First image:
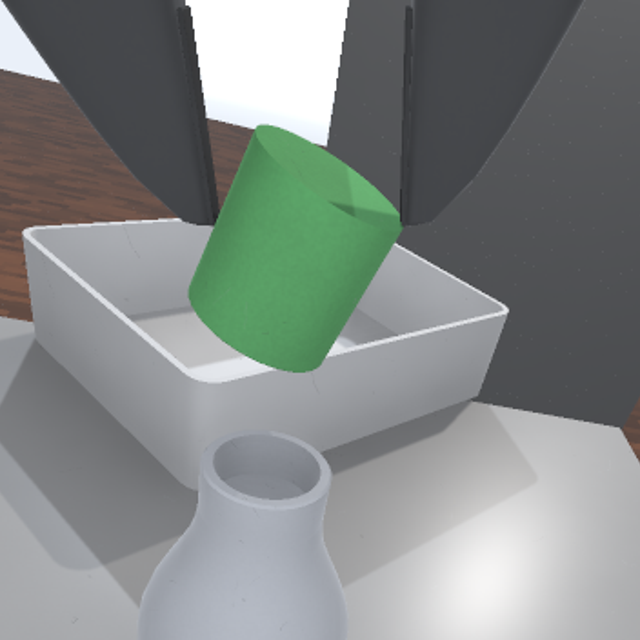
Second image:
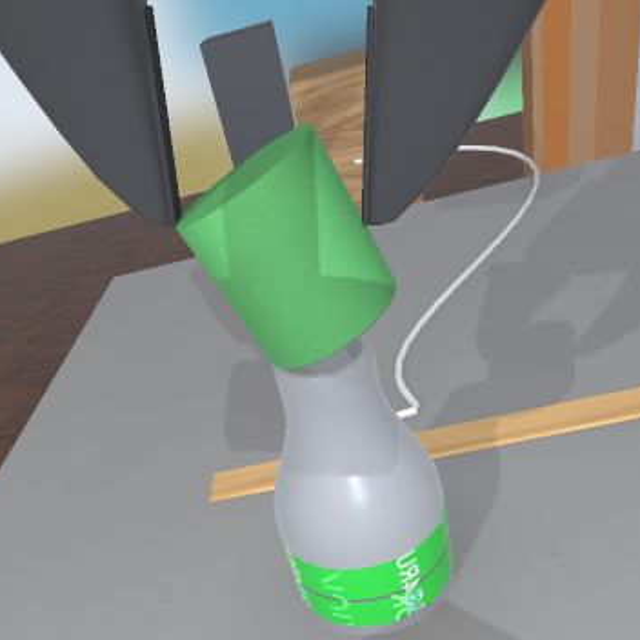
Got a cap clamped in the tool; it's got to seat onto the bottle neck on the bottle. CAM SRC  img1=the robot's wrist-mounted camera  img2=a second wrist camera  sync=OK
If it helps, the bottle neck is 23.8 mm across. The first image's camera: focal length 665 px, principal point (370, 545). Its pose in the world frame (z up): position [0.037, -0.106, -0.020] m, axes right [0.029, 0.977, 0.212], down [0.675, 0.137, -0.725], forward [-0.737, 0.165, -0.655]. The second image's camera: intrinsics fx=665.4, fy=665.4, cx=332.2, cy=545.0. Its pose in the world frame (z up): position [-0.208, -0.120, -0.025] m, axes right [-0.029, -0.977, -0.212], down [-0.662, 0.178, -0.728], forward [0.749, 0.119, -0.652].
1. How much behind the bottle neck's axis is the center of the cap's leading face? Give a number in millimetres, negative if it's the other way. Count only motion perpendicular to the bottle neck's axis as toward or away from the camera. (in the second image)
-22.5

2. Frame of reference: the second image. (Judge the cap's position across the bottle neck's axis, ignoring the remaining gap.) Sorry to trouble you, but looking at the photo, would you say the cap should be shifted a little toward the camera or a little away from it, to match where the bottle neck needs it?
away

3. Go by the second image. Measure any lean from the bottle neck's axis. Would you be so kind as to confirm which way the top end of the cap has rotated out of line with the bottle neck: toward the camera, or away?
Away

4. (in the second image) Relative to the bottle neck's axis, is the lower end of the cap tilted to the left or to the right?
right

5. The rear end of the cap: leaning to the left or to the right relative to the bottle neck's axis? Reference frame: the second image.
left
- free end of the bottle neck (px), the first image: (267, 465)
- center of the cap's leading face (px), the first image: (258, 324)
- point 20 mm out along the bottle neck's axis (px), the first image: (281, 366)
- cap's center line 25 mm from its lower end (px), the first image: (321, 201)
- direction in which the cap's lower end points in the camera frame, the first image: [-0.52, 0.63, 0.58]
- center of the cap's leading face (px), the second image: (332, 322)
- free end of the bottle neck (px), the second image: (321, 353)
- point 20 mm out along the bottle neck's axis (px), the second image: (300, 267)
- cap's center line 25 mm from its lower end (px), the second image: (256, 199)
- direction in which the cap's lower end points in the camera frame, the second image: [0.52, 0.64, 0.57]
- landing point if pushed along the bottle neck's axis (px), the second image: (349, 395)
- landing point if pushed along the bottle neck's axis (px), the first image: (250, 397)

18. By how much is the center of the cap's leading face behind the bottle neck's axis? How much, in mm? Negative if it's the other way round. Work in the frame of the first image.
22.3

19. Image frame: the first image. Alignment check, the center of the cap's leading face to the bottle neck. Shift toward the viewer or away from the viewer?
toward
